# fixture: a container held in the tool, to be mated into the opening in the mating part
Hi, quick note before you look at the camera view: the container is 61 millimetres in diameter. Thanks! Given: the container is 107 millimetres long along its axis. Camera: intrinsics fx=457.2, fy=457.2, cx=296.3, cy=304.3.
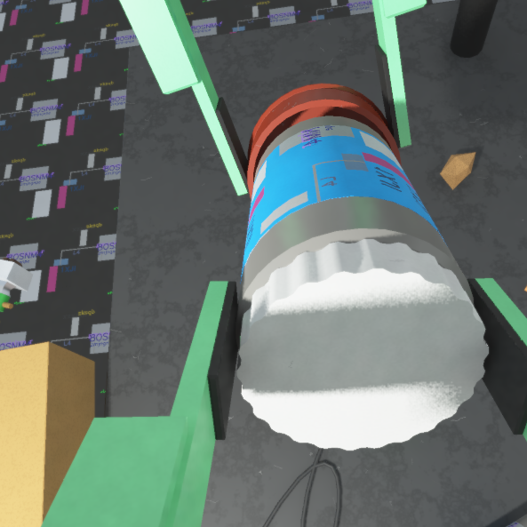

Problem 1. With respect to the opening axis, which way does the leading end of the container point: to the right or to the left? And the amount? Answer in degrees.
0°
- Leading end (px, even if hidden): (326, 190)
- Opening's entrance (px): (324, 181)
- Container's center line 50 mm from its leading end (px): (337, 250)
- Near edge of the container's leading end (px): (313, 122)
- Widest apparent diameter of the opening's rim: 144 px
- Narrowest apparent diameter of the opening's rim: 135 px
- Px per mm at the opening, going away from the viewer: 2.2
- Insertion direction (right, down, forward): [-0.02, -0.60, 0.80]
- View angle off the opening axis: 22°
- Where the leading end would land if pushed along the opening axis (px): (324, 180)
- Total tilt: 0°
